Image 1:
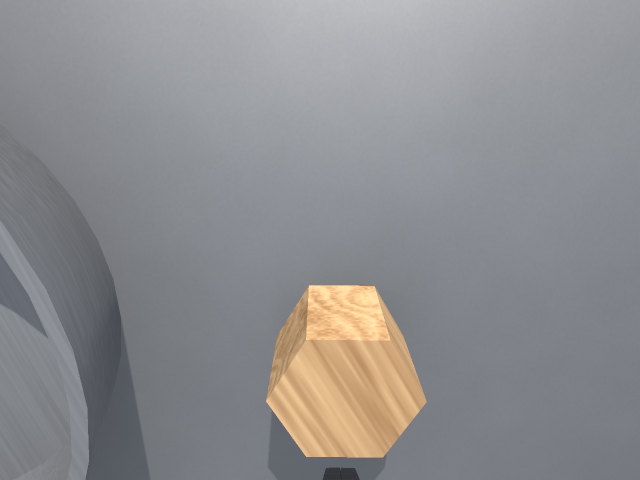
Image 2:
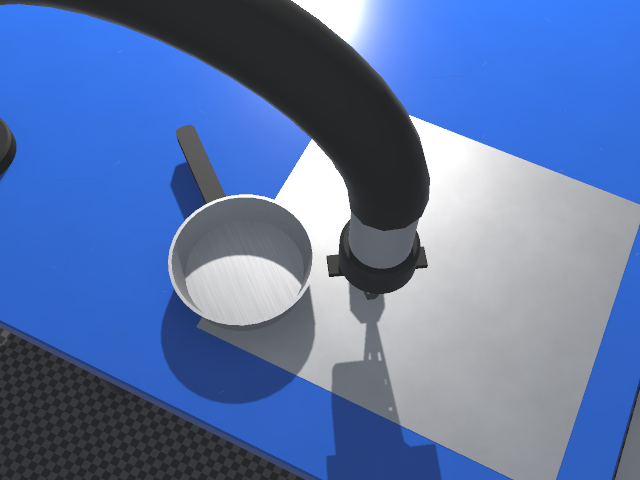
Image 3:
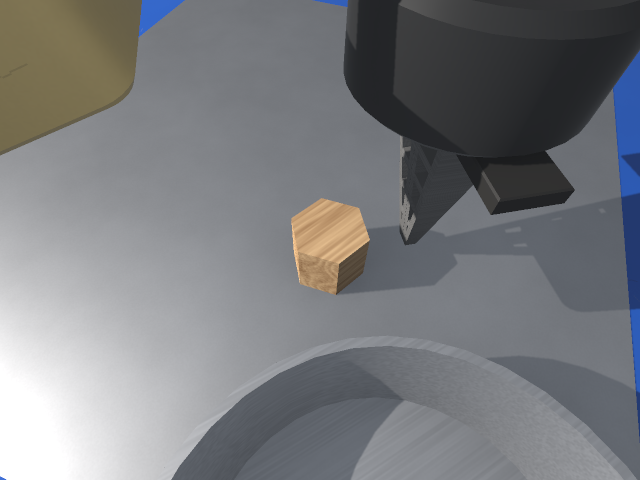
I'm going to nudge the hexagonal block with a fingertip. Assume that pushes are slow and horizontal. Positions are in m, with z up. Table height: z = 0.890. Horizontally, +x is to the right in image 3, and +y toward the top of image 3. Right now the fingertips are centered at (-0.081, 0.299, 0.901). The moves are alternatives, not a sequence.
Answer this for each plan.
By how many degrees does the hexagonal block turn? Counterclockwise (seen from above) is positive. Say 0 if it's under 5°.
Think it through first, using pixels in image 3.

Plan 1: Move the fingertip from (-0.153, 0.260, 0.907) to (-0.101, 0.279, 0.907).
Center of mass: (328, 247)
Path: (245, 305) to (369, 266)
Looking along the push, its line passes 0.017 m right of the center of mass.
Pushing on the right turns it counterclockwise.
Answer: 34

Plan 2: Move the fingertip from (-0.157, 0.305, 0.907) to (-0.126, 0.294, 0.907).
Center of mass: (328, 247)
Path: (247, 218) to (311, 238)
The line of the push goes through the center of mass.
That leaves almost no lever to turn it.
Answer: 0

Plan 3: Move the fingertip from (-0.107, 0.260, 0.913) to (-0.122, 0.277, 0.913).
Center of mass: (328, 247)
Path: (359, 299) to (321, 261)
Looking along the push, its line passes 0.012 m left of the center of mass.
Pushing on the left turns it clockwise.
Answer: -20
